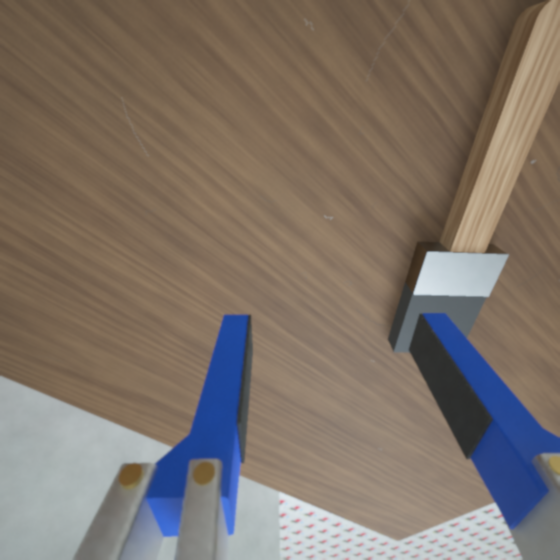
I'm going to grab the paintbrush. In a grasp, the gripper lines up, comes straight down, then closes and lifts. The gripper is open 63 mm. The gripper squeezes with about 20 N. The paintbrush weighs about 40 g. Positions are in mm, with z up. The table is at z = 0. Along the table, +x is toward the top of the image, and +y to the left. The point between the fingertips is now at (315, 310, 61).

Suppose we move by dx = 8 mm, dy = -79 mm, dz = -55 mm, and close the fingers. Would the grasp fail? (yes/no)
no

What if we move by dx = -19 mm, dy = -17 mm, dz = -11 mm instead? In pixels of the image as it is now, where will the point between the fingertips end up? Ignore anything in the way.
(363, 348)

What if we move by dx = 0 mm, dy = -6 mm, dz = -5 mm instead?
(345, 325)

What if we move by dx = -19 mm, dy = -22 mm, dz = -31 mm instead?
(363, 319)

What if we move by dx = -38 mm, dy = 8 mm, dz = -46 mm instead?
(300, 330)

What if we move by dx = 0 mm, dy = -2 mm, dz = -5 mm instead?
(336, 324)

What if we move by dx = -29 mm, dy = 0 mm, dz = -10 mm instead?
(323, 366)

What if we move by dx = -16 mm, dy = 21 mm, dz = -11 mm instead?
(280, 345)
